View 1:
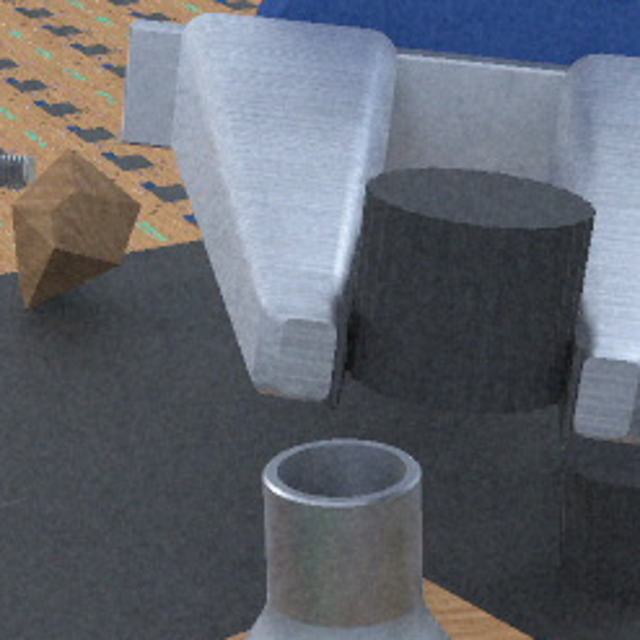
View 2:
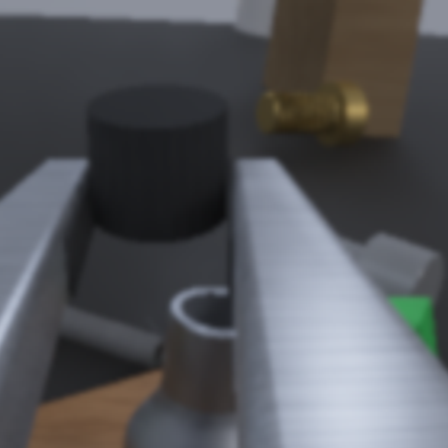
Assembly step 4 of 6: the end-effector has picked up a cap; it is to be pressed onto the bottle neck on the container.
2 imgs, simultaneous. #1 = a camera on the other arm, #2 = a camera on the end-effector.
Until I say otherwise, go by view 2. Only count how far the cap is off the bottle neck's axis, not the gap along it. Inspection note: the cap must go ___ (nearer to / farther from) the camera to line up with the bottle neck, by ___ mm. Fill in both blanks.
Nearer to, 5.5 mm
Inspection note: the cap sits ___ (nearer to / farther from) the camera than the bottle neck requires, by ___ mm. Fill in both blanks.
Farther from, 5.5 mm
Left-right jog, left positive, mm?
-12.0 mm
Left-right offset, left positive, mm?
12.0 mm
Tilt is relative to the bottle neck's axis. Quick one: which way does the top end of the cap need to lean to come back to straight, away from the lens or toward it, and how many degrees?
Away from the lens, 4°
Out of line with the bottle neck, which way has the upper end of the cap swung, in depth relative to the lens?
Toward the lens
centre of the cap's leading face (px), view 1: (453, 375)
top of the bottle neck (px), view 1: (341, 469)
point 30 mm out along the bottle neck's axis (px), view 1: (334, 197)
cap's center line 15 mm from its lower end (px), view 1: (475, 230)
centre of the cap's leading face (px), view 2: (159, 213)
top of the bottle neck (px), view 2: (221, 311)
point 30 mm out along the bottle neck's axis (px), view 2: (249, 133)
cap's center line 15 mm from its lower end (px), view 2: (157, 125)
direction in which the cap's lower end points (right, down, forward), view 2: [0.00, 0.94, 0.33]
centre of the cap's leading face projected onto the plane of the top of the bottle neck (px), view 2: (150, 286)
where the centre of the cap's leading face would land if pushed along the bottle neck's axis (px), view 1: (454, 494)
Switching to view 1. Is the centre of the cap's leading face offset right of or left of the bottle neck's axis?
right
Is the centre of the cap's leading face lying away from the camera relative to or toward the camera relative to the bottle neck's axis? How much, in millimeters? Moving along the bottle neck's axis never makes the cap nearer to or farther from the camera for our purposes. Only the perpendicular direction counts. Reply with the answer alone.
toward, 6.5 mm
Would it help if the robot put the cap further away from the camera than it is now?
Yes
